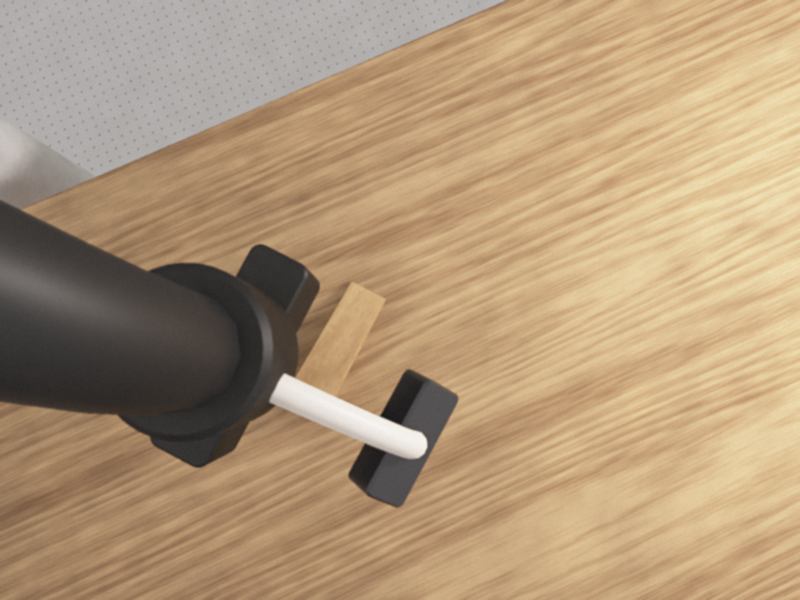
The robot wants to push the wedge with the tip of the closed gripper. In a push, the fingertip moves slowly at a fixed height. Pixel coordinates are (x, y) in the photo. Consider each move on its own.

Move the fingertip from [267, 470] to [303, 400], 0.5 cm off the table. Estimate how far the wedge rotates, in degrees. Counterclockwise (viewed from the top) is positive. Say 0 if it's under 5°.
0

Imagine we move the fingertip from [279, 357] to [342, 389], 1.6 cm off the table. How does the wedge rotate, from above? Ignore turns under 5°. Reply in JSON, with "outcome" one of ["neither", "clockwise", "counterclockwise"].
{"outcome": "counterclockwise"}

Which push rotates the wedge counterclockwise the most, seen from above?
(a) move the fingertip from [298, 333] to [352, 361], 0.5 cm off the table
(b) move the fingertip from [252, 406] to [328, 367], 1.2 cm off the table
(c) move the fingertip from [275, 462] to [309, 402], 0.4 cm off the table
(b)

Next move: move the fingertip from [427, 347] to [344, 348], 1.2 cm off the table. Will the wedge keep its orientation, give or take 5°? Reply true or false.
false

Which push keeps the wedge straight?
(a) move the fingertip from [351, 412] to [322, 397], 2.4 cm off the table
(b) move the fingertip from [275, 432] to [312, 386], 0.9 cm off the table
(b)

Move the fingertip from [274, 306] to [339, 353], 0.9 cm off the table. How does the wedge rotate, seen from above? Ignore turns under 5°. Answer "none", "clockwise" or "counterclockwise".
clockwise

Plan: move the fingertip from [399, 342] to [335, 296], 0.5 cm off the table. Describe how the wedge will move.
It slides, and turns counterclockwise by about 35° (seen from above).

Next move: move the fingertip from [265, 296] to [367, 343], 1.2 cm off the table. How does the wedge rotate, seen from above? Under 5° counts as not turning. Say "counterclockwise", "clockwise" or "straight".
clockwise

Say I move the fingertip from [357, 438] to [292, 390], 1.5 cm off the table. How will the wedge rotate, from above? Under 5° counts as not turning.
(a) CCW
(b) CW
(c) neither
b

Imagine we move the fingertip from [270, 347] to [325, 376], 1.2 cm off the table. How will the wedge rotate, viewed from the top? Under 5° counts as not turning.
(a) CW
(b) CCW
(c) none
b
